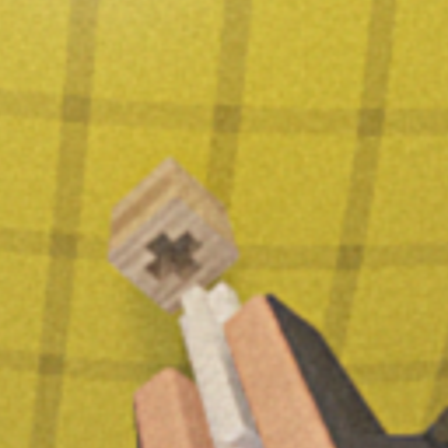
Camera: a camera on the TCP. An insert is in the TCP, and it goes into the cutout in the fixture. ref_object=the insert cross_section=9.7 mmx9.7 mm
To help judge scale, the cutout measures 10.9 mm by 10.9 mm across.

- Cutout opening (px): (173, 257)
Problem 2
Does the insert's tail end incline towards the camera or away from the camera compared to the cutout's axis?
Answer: Away
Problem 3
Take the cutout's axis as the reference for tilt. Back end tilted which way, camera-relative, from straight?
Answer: Away from the camera.
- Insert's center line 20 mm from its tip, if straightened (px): (216, 361)
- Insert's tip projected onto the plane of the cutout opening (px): (201, 272)
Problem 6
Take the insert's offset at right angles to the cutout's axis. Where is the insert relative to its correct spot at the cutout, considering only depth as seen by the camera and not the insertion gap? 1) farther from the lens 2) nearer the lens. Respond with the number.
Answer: 1
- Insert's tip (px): (206, 302)
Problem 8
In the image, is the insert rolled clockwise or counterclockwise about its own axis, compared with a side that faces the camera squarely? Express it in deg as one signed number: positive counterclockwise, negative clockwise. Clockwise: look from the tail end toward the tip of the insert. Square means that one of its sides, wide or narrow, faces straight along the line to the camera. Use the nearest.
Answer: 27
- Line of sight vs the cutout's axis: 24°
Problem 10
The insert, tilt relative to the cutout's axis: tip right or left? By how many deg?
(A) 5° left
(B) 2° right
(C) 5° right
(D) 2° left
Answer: A
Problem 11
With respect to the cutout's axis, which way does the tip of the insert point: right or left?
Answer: Left
